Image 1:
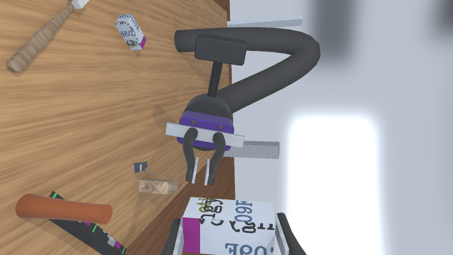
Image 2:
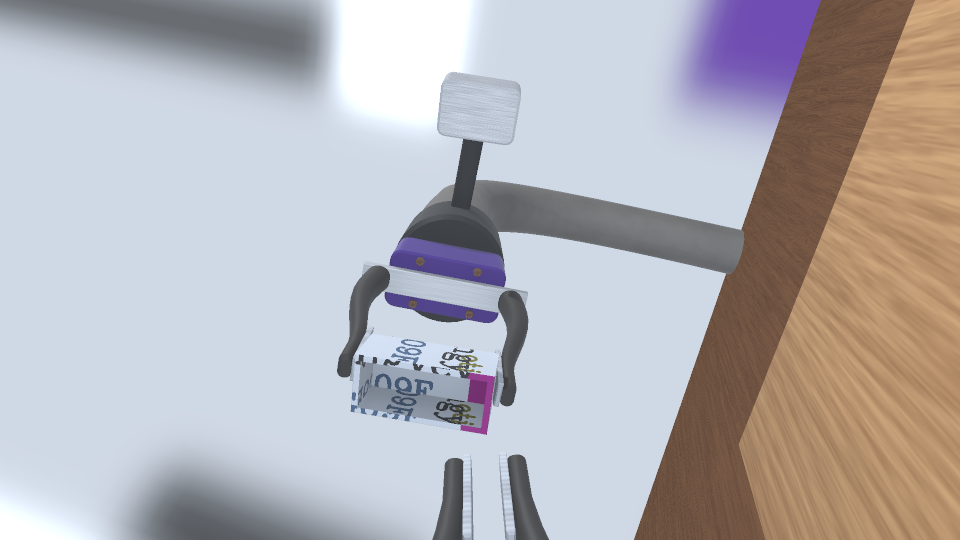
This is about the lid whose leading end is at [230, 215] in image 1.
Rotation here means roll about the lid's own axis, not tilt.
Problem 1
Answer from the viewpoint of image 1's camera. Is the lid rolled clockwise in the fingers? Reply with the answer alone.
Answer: Yes
